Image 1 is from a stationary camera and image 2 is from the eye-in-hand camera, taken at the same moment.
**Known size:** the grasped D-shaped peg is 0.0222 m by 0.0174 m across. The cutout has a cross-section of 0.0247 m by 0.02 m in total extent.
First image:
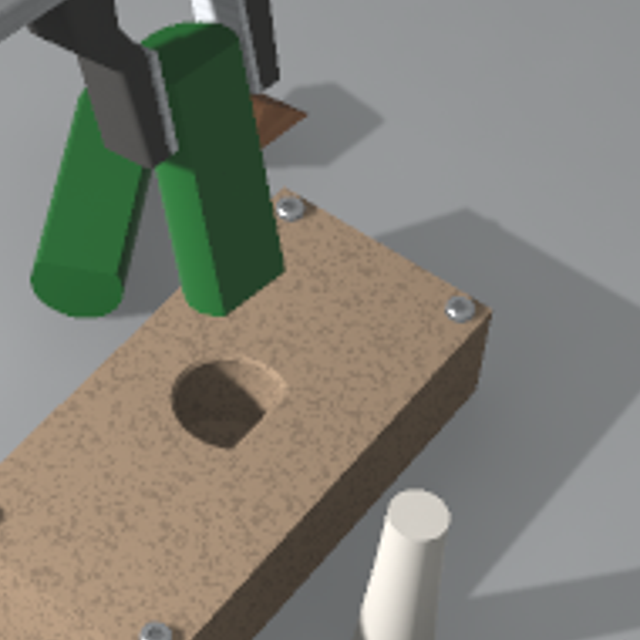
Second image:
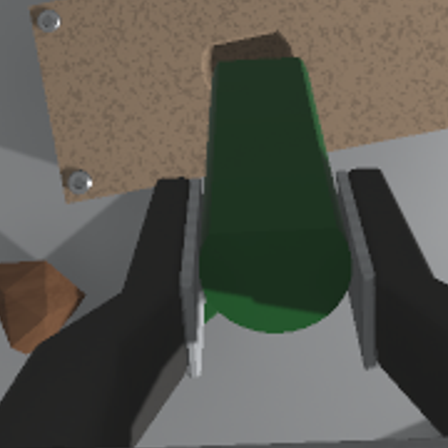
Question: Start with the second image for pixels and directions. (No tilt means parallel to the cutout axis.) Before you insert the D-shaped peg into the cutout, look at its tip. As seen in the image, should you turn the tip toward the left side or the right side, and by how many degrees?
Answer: The right side, 3 degrees

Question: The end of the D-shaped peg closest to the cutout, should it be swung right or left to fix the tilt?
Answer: It should be swung right.

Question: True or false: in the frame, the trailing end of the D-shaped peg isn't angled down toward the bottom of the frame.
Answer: False

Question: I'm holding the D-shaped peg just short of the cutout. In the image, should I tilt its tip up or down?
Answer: Down

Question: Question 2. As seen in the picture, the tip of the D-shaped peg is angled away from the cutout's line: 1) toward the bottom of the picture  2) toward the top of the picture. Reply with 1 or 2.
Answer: 2

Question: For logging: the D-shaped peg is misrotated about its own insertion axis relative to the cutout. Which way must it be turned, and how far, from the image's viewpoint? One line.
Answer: counterclockwise 9 degrees

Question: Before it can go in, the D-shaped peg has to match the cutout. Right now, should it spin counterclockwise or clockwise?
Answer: counterclockwise

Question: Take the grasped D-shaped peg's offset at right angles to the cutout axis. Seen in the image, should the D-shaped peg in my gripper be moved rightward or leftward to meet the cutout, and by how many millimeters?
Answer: Leftward, 4.7 mm

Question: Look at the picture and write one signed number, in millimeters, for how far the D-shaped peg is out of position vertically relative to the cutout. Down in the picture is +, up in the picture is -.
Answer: -1.1 mm
